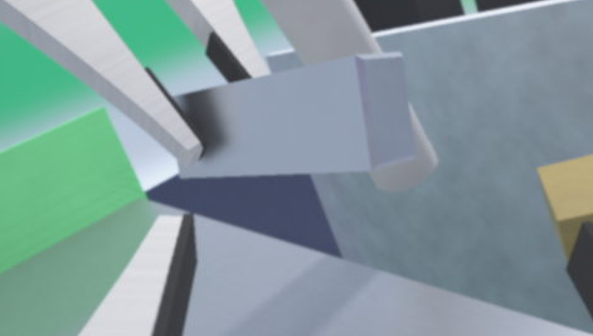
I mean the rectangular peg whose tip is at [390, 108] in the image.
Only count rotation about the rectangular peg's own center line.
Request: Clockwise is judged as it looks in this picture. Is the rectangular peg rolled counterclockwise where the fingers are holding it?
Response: No
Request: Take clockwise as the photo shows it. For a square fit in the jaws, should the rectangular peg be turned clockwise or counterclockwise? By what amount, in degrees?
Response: 22 deg counterclockwise
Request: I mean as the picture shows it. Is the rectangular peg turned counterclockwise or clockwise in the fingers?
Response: Clockwise
